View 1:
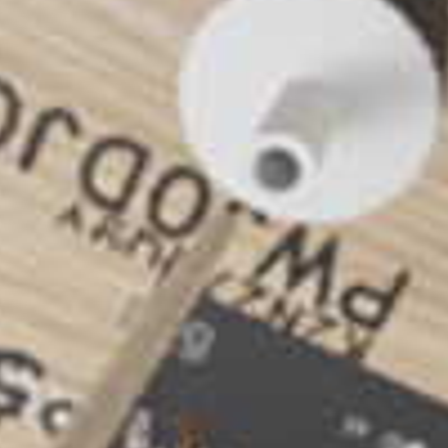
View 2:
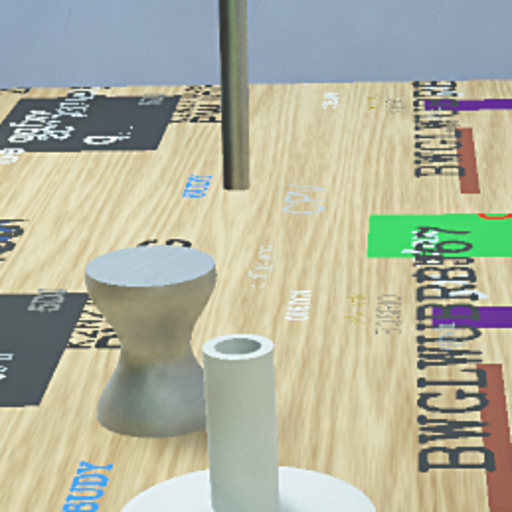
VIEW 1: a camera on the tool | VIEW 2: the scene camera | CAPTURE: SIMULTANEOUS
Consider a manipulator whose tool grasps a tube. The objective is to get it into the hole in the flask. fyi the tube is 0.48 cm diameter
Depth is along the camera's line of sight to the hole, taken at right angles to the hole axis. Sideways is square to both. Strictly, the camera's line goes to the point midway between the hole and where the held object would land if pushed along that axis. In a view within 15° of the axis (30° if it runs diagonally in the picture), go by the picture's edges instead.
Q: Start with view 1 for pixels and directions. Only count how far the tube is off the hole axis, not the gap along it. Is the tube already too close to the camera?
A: Yes
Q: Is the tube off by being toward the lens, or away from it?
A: Toward the lens, 0.7 mm.
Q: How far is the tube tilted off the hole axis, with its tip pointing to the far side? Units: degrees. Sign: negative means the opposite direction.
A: 1
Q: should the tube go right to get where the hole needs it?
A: yes
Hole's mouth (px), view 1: (276, 170)
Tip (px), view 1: (222, 225)
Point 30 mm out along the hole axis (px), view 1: (239, 246)
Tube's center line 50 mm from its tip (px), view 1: (110, 396)
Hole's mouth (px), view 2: (237, 346)
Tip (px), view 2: (236, 187)
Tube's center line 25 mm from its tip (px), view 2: (233, 38)
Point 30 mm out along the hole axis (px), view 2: (229, 180)
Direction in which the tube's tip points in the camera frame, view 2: [0.00, 0.90, 0.43]
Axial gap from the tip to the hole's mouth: 27.8 mm
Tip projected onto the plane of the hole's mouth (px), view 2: (243, 339)
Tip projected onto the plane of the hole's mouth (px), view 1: (259, 156)
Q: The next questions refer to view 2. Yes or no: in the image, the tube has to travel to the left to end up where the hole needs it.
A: Yes
